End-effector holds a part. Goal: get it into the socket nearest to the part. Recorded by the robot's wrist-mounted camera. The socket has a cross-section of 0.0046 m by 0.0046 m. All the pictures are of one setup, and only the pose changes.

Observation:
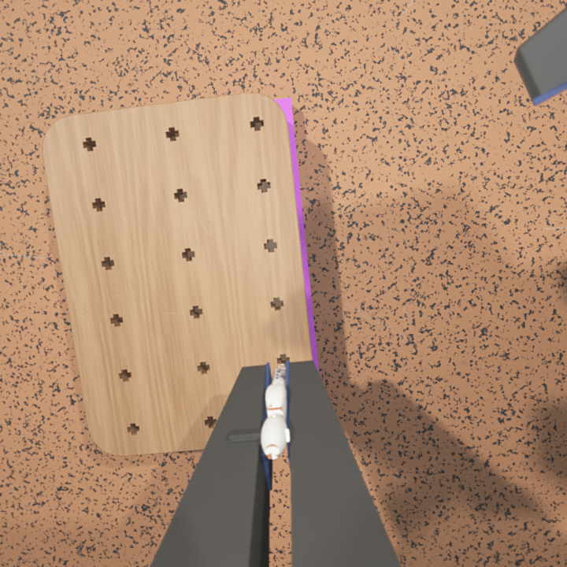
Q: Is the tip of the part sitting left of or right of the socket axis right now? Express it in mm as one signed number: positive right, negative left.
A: 0.0
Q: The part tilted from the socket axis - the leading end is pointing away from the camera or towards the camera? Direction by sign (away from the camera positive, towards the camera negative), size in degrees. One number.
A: 0
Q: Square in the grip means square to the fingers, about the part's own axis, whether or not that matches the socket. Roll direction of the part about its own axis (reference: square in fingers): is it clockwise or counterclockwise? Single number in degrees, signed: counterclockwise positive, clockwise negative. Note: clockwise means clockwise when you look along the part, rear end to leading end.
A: 0
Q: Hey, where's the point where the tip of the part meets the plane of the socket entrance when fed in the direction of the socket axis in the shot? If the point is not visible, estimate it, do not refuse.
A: (283, 360)
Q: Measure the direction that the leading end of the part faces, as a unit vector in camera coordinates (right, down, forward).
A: [0.04, -0.11, 0.99]

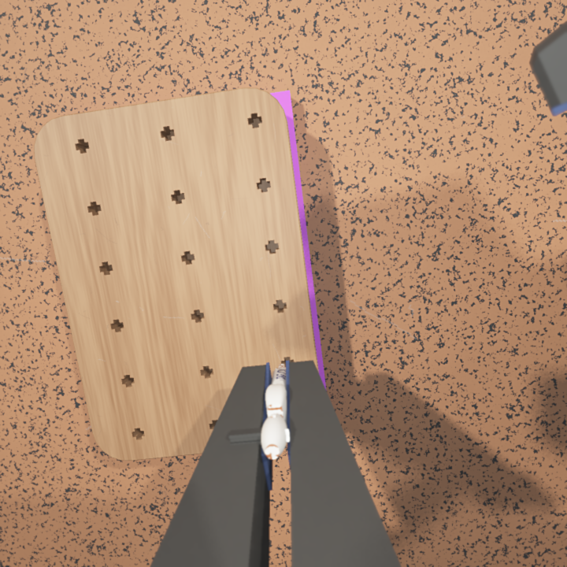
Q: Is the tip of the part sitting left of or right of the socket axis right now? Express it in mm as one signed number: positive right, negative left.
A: -1.6
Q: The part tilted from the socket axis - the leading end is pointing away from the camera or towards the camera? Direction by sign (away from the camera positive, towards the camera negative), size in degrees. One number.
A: 2
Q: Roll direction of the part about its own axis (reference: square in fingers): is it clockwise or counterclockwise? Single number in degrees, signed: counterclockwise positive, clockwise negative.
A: 0
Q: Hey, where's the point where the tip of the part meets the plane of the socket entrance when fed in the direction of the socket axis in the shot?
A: (283, 361)
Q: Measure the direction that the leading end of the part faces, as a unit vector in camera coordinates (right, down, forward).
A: [0.04, -0.11, 0.99]

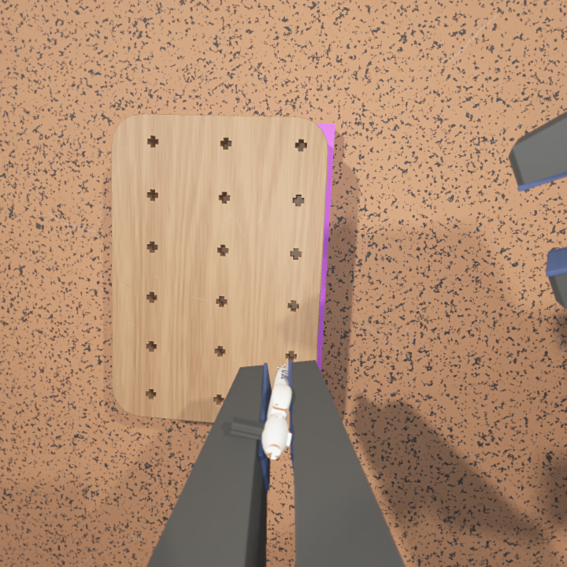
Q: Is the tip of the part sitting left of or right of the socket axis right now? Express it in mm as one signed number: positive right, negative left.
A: -1.5
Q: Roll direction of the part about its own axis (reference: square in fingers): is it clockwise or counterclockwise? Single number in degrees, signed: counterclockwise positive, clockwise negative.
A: -18
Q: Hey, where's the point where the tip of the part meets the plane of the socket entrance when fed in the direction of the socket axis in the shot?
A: (289, 347)
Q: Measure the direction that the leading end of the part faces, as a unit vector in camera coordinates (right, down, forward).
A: [0.04, -0.11, 0.99]

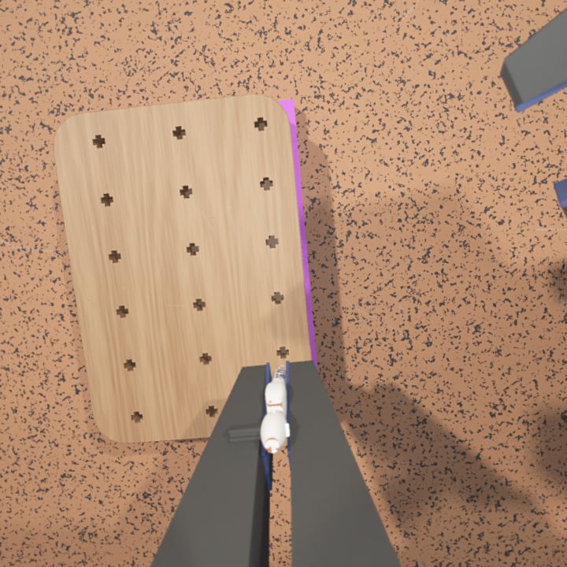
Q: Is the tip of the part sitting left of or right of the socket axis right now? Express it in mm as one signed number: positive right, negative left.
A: 0.5
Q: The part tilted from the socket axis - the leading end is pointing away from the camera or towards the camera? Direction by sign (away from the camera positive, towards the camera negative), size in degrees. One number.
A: 2
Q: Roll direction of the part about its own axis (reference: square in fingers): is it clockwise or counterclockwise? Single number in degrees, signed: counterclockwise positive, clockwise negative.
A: 0
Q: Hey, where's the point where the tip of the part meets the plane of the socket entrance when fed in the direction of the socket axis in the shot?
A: (283, 357)
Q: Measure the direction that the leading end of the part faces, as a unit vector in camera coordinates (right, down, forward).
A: [0.03, -0.08, 1.00]

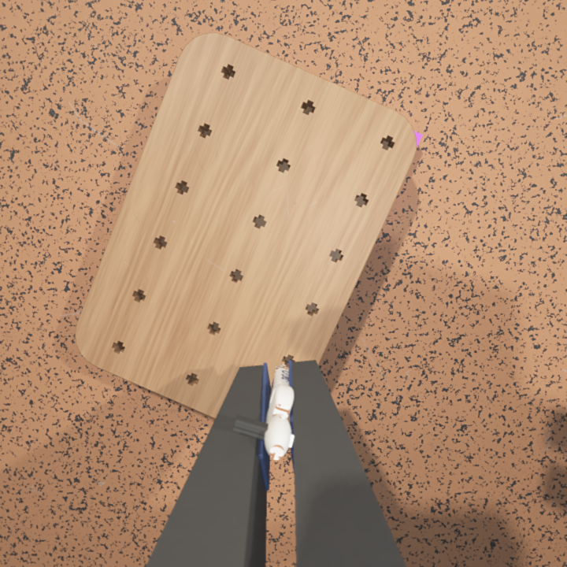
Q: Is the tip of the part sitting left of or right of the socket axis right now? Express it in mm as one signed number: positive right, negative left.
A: -2.2
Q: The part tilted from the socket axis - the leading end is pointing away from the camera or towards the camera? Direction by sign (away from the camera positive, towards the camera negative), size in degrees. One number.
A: 0
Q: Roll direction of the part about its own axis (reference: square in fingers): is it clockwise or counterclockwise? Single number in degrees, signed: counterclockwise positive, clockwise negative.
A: -24
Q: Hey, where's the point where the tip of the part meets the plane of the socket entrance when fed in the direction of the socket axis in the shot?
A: (282, 360)
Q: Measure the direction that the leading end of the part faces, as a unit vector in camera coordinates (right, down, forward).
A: [0.01, -0.12, 0.99]

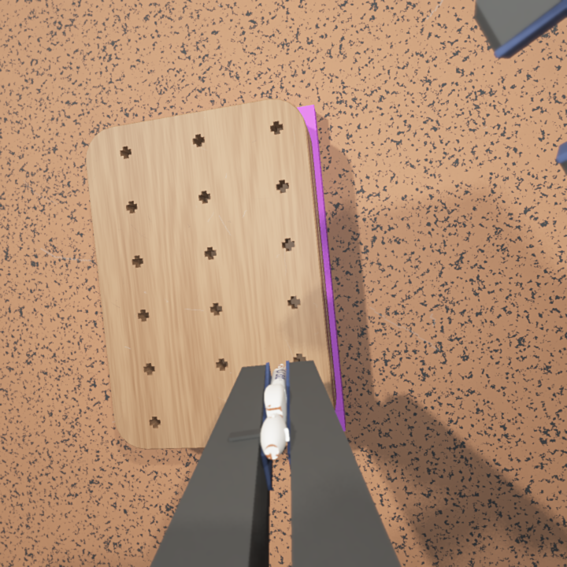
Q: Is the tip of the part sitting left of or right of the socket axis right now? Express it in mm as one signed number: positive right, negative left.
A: -4.5
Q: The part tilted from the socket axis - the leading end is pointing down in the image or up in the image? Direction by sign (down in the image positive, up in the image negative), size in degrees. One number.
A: -4
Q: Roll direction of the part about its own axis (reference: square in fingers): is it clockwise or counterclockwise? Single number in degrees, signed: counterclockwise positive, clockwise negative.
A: 3
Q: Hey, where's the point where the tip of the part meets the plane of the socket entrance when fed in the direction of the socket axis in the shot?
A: (287, 362)
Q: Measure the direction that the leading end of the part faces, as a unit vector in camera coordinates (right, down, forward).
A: [0.04, -0.11, 0.99]

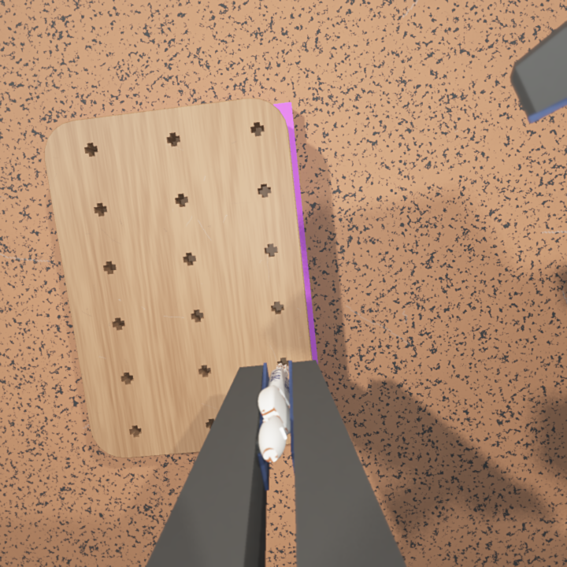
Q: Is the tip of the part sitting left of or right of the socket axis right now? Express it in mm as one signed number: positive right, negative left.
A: -0.4
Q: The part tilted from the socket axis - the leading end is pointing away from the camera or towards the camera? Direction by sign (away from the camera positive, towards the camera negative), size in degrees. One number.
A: -1
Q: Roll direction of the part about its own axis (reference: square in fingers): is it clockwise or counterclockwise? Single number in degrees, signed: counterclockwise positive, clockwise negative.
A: 23
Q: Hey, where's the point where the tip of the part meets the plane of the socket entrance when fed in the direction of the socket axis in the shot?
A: (283, 358)
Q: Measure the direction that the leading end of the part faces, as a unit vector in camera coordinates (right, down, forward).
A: [0.04, -0.13, 0.99]

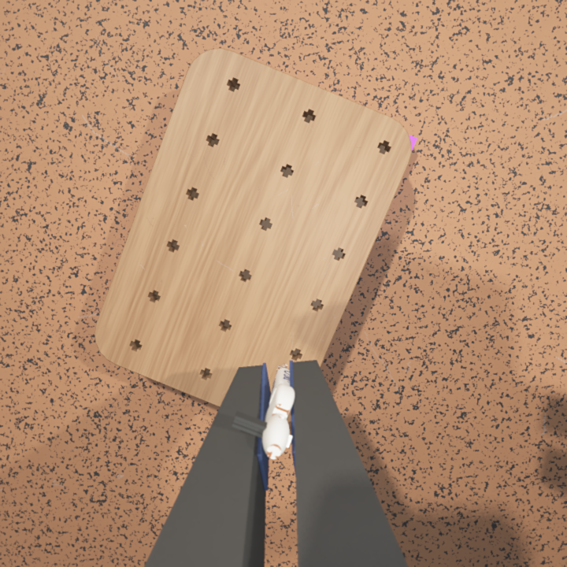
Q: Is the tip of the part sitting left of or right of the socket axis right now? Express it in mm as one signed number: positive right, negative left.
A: -4.1
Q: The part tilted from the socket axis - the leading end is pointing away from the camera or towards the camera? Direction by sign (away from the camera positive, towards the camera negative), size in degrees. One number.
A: 0
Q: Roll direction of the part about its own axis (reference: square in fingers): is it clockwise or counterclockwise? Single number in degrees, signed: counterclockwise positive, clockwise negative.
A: -27
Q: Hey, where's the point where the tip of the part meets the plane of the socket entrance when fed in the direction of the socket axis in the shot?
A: (285, 353)
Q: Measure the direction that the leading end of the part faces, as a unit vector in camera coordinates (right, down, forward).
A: [0.04, -0.11, 0.99]
